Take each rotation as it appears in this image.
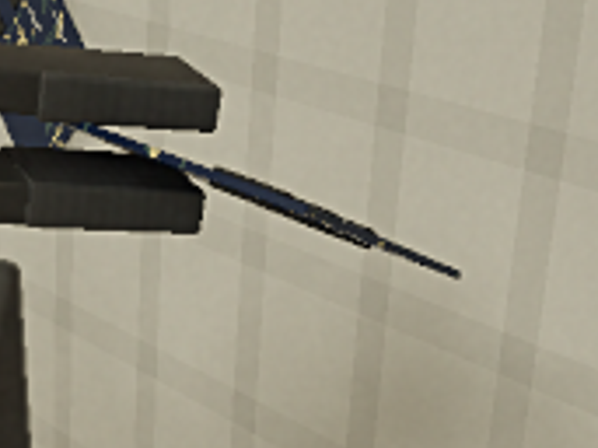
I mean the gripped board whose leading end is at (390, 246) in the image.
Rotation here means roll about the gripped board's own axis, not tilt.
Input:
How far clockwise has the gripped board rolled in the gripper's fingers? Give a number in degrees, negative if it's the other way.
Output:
+20
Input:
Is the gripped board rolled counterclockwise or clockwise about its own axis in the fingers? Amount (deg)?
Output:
20° clockwise
